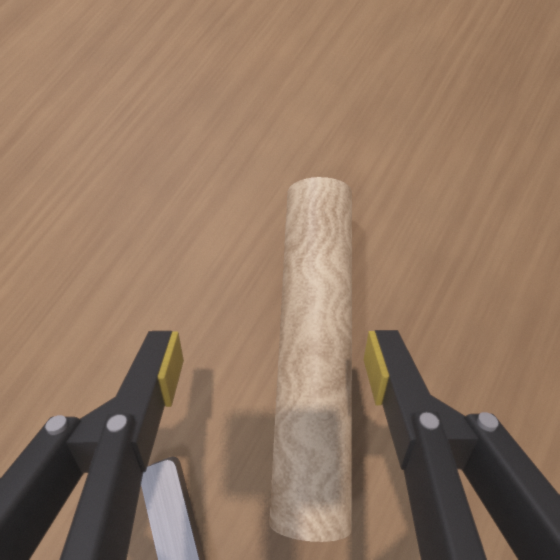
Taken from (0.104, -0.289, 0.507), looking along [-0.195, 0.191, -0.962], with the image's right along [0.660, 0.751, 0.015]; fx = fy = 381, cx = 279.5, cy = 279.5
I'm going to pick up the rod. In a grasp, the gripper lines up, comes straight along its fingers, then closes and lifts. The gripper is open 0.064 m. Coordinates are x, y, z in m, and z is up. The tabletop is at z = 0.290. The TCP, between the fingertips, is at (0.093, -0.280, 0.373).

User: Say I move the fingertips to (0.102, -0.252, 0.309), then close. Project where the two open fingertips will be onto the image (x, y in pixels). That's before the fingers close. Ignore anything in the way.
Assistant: (264, 337) and (387, 336)

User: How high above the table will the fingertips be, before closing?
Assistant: 0.019 m

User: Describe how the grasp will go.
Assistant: It's held firmly, and lifts cleanly.

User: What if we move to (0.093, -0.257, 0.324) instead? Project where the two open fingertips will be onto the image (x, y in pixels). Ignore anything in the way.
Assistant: (243, 325) and (375, 324)

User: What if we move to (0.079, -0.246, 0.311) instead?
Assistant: (244, 295) and (364, 295)

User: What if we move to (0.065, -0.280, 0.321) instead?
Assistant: (172, 314) and (301, 314)

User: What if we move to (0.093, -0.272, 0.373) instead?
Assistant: (197, 332) and (379, 331)

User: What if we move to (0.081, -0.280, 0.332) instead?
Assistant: (186, 335) and (326, 334)

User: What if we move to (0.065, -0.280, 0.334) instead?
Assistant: (164, 308) and (302, 308)

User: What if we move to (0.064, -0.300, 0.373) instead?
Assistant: (84, 320) and (266, 320)
